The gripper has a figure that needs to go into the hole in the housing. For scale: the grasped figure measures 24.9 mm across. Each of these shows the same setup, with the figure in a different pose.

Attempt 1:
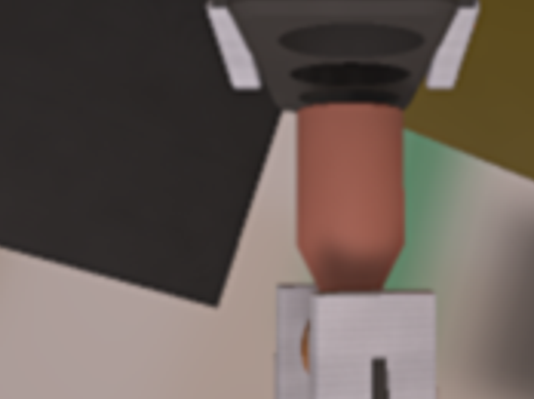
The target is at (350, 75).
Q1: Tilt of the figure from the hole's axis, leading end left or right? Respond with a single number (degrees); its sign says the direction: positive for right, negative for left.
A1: 0.0
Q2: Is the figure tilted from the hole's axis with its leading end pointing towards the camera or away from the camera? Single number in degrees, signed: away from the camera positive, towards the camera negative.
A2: 0.0
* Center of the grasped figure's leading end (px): (350, 110)
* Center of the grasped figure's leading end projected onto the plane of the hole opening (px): (350, 75)

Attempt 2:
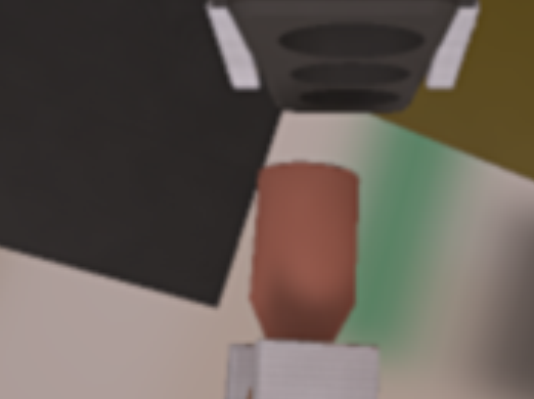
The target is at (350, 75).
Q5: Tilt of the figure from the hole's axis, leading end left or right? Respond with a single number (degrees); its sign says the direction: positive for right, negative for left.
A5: +2.7
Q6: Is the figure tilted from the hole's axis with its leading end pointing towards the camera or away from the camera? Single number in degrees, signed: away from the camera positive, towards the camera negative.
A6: +10.8
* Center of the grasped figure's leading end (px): (309, 175)
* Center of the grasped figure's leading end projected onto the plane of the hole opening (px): (310, 85)

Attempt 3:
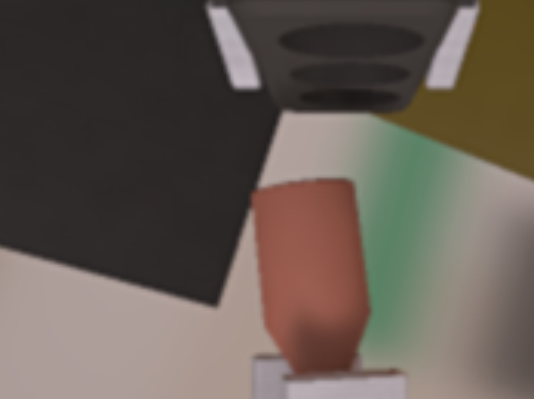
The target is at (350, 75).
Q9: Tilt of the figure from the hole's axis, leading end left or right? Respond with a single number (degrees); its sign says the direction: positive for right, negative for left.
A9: -7.0
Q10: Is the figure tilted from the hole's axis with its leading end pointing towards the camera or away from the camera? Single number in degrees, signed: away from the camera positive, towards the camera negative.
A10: +4.8
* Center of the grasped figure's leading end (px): (302, 187)
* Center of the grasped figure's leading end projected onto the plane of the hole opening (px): (303, 80)

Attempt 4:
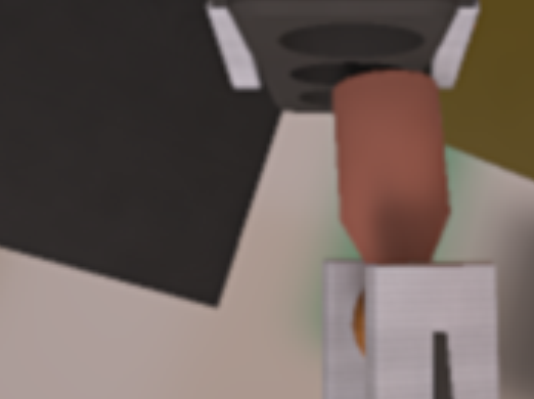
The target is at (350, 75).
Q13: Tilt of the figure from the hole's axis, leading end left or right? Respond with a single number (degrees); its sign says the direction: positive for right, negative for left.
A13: -3.7
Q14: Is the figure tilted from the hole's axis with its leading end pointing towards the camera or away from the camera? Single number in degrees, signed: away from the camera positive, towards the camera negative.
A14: +9.9
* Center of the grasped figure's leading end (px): (384, 88)
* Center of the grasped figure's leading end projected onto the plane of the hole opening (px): (384, 76)

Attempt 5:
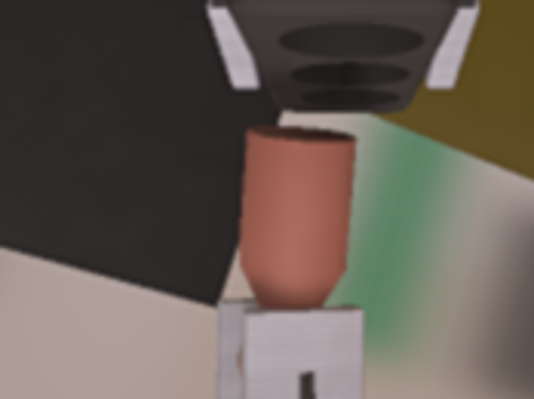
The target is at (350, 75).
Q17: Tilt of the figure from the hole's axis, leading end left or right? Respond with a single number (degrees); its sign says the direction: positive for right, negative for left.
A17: +4.3
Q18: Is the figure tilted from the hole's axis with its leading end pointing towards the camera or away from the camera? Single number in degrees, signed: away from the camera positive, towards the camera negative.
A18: -14.1
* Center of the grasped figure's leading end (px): (302, 132)
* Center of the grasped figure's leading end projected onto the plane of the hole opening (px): (303, 71)

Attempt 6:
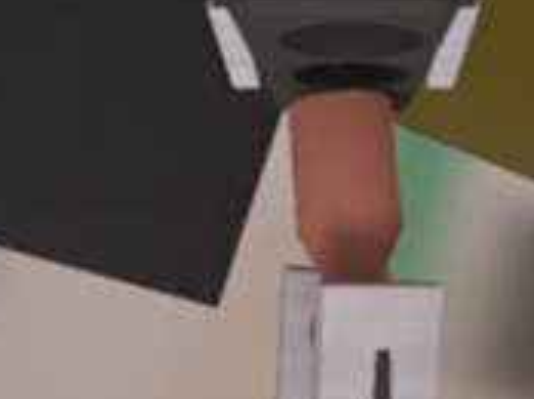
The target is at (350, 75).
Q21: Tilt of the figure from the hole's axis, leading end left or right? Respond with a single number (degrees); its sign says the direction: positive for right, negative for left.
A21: -4.9
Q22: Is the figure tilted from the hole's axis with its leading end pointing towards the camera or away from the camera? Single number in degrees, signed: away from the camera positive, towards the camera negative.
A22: +5.0
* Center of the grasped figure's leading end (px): (339, 103)
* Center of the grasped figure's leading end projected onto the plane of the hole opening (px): (339, 79)

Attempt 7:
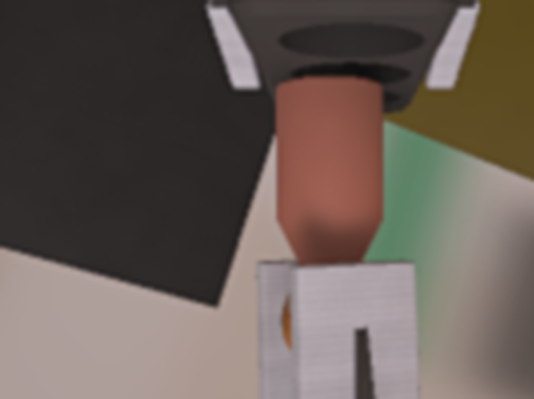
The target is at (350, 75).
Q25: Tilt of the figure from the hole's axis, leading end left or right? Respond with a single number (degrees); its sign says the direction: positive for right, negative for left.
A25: -0.4
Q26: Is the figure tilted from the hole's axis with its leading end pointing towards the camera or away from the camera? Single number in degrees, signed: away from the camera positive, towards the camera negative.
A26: +1.0
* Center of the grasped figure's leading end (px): (329, 86)
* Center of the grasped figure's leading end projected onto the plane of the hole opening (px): (329, 75)

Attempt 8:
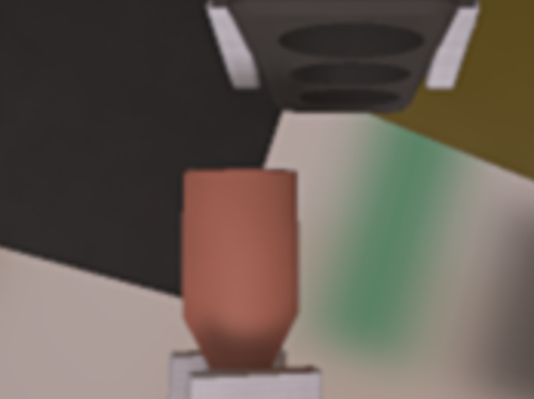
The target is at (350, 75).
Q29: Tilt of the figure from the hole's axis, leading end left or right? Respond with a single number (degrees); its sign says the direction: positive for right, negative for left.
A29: -0.8
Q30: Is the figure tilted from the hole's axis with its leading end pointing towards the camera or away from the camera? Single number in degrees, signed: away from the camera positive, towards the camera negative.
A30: -1.6
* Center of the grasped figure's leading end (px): (241, 171)
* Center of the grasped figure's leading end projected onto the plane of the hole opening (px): (243, 67)
